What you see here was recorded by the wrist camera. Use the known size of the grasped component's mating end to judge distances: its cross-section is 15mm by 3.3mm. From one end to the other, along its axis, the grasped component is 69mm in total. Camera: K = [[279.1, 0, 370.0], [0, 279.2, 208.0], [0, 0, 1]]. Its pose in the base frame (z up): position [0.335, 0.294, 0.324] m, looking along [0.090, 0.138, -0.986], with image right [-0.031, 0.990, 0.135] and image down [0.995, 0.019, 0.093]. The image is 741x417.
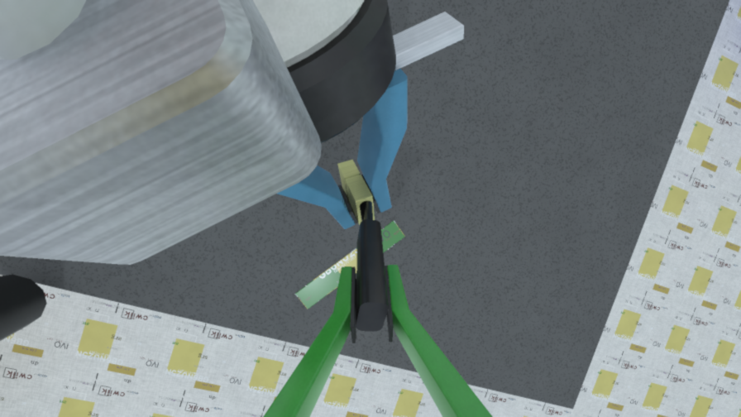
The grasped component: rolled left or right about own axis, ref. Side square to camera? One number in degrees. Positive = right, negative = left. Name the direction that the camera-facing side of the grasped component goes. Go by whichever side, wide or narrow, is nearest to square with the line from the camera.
10
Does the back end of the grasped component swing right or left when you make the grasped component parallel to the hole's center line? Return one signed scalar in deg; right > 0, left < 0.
15
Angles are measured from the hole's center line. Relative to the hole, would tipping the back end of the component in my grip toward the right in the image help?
Yes
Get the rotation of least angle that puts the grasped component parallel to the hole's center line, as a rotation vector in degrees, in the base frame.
[-16, 7, 11]
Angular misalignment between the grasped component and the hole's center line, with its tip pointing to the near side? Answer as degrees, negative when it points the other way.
-15
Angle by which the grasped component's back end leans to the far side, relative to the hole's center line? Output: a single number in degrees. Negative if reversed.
-15
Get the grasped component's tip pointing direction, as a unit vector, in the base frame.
[-0.52, 0.07, -0.85]
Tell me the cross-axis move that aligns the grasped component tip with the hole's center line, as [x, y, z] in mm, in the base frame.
[4.3, 1.1, -3.8]
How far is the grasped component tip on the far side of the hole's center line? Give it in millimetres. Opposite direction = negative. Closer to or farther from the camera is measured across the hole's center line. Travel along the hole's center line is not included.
-5.7
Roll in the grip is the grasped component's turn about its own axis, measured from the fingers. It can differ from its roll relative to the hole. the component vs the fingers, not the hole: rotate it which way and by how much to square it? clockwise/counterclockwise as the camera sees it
counterclockwise, 10°
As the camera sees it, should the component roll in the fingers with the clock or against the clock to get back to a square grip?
against the clock
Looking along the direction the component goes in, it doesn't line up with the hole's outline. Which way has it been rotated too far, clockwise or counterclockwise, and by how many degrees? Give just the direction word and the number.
clockwise 15
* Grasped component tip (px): (367, 210)
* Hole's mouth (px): (365, 211)
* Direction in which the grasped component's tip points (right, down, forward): [-0.03, -0.60, 0.80]
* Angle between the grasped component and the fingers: 0°
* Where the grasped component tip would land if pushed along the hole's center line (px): (365, 205)
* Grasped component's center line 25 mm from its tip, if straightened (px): (384, 242)
